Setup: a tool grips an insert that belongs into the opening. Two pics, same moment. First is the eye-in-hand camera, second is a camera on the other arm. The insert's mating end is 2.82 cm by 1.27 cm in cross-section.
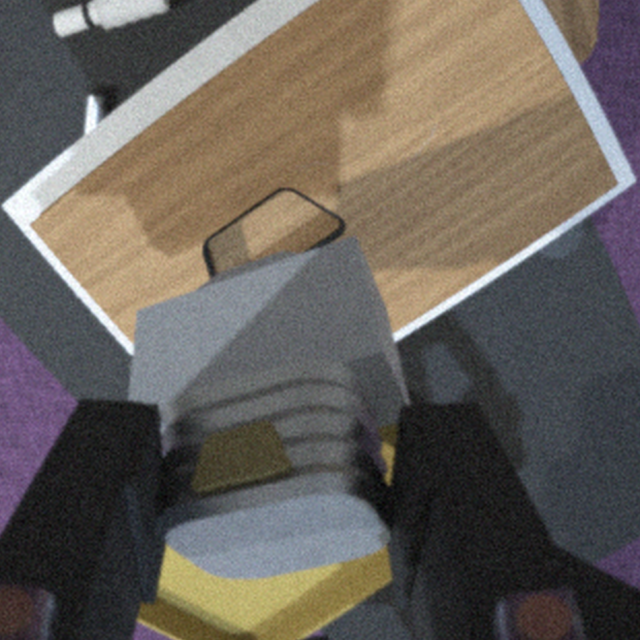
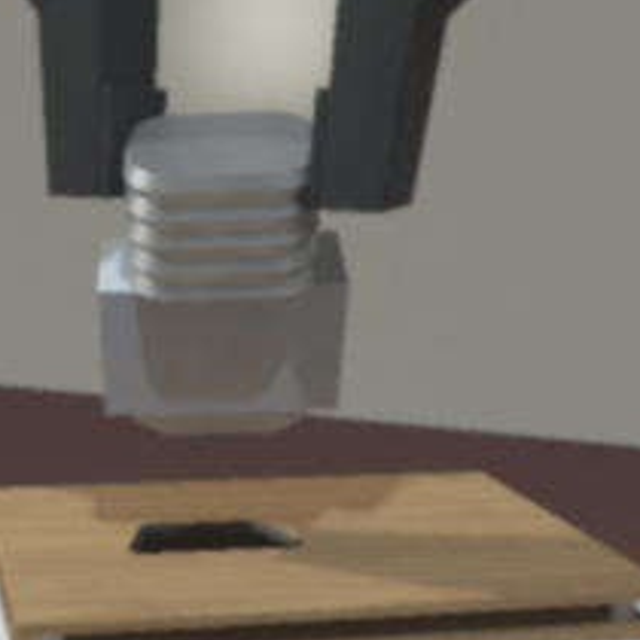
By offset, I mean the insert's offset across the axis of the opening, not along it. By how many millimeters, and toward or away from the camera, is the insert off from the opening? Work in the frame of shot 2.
1.6 mm away from the camera.

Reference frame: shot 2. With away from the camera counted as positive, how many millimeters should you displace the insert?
-1.6 mm

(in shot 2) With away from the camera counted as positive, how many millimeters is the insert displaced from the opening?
1.6 mm

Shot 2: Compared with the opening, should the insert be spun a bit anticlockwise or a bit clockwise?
anticlockwise

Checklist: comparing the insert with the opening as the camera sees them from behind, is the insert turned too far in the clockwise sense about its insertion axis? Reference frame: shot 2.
Yes

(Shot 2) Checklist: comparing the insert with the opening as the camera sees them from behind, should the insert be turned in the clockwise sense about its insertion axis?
No

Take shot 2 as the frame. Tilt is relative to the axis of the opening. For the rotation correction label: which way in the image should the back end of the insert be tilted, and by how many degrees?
Right, 2°

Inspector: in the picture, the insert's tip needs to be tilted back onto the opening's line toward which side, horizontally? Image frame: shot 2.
Left

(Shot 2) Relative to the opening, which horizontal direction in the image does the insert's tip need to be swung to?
Left

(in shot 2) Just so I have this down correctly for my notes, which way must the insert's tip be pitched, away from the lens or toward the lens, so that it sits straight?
Toward
